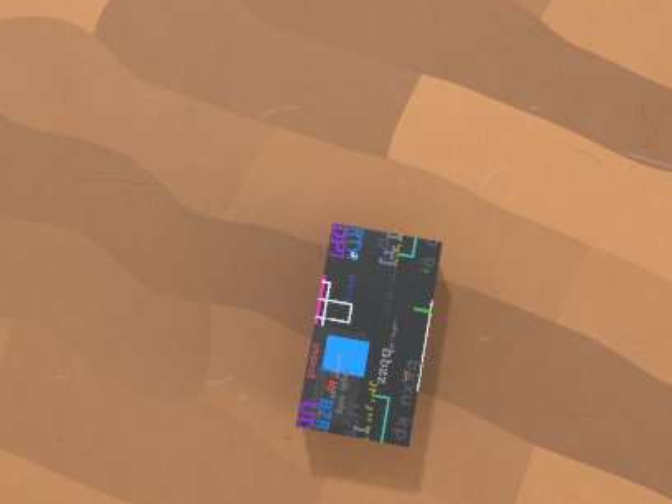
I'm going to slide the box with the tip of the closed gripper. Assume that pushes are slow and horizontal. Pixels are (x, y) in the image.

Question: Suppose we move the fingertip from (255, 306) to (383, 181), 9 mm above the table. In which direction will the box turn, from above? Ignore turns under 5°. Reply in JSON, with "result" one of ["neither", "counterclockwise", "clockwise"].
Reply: {"result": "clockwise"}
